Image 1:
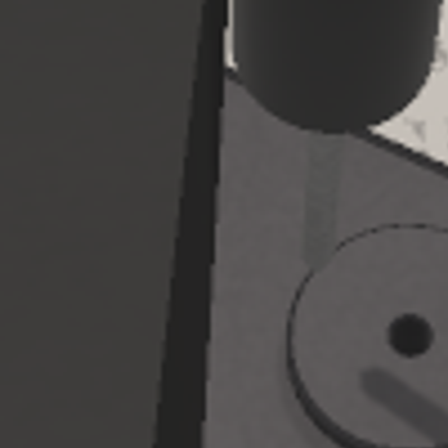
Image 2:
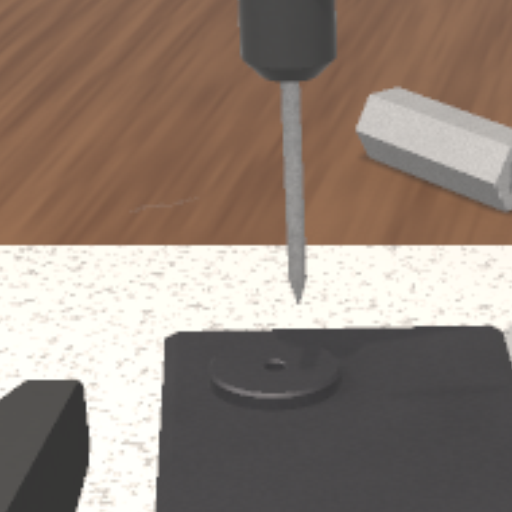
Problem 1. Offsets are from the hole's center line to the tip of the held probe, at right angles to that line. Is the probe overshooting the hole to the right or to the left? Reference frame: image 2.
right
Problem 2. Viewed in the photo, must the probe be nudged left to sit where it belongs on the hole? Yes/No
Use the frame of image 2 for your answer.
Yes
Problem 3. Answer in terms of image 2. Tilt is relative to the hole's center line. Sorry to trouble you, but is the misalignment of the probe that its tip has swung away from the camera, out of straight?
No
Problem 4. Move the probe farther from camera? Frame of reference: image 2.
Yes
